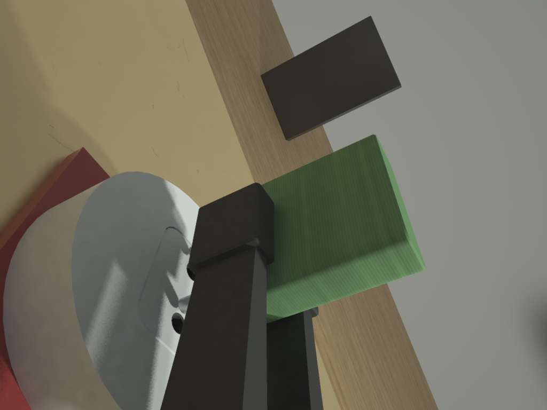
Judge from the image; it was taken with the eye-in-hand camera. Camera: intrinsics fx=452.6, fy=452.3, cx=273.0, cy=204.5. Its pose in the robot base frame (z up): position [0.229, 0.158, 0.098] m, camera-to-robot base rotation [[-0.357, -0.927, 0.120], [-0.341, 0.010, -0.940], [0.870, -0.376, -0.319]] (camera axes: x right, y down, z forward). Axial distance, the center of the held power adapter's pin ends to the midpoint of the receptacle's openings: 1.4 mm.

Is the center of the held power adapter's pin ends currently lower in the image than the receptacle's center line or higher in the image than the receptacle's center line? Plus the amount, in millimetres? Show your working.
Tip at [187, 278], receptacle at [186, 296]
Gap along the axis ≈ 1.4 mm
Pushed straight in, it lands at [183, 280]
Its miss has a component of 15.4 px toward the top of the picture
Scale that way ≈ 3.61 px/mm
Offset = 15.4 / 3.61 = 4.3 mm
So: 4.3 mm higher
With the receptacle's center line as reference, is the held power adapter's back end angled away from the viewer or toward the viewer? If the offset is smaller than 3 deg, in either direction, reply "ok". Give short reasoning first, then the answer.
If it were straight, the held power adapter would be seen about 58° from end-on
It's seen about 58° from end-on
Its back end leans 58 - 58 = 0°
So: ok
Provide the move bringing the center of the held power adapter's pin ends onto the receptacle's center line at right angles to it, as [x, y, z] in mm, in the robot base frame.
[-4.3, 1.4, 0.0]
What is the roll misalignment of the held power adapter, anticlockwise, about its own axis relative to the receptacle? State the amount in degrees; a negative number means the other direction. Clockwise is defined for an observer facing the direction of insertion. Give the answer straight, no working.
5
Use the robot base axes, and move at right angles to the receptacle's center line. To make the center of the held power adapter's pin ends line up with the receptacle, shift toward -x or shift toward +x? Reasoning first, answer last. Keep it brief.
Move toward the bottom of the picture ≈ 4.3 mm, along [-1.00, -0.02, 0.00]
Move away from the viewer ≈ -1.5 mm, along [0.02, -1.00, 0.00]
x: 4.3 × -1.0 + -1.5 × 0.02 = -4.3 mm
So: -x
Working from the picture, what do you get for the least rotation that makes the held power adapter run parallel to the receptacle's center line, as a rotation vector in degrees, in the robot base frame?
[0, 0, 0]
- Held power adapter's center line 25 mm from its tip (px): [264, 247]
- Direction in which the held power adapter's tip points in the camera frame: [-0.87, 0.38, 0.32]
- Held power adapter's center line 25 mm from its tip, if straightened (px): [264, 247]
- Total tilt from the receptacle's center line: 0 deg
